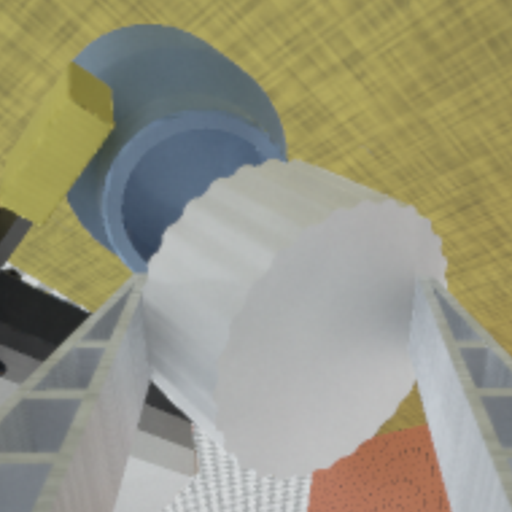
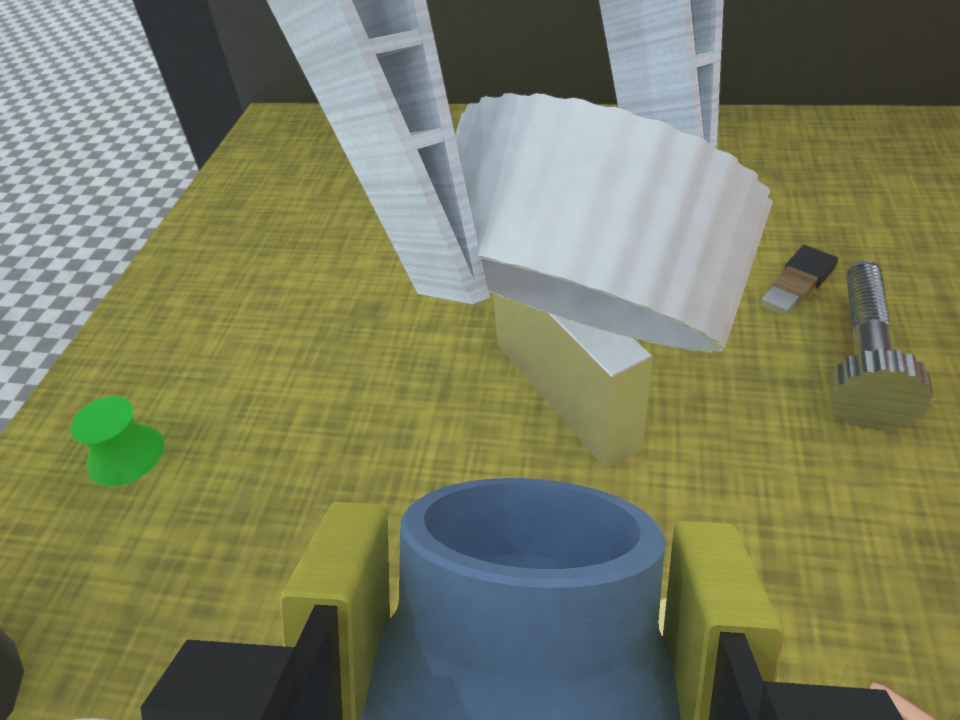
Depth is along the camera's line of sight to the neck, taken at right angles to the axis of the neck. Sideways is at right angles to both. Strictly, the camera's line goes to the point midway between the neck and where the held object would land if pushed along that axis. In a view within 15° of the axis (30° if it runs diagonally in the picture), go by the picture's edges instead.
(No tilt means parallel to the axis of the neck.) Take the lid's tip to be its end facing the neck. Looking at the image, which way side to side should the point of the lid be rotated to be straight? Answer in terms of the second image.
Right

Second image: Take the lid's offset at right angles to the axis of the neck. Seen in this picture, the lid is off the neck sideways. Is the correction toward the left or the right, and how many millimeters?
Toward the left, 3.6 mm

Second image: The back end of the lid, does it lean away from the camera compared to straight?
Yes
